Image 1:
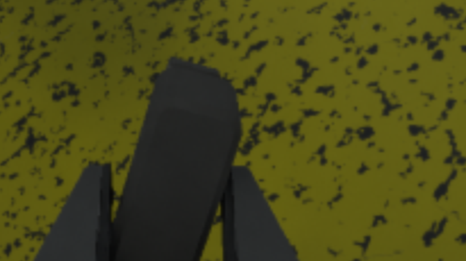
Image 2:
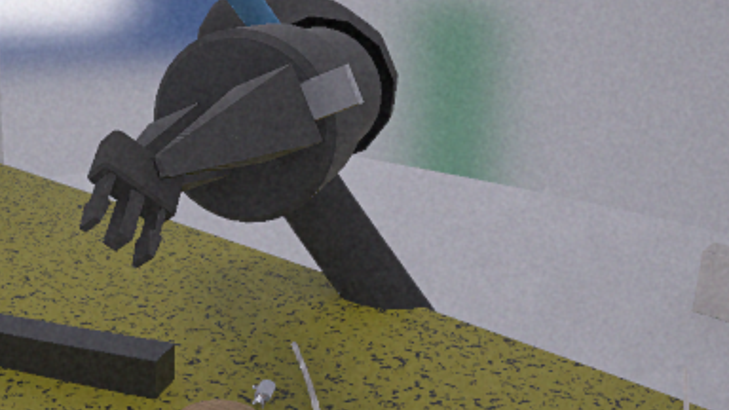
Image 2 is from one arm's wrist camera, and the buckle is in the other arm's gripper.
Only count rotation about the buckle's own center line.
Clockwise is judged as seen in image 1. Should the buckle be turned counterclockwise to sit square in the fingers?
yes
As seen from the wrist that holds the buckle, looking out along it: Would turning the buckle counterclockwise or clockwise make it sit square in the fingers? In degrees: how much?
counterclockwise, 16°
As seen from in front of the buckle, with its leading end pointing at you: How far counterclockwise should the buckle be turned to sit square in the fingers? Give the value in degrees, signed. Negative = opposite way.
-16
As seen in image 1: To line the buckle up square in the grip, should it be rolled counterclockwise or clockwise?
counterclockwise
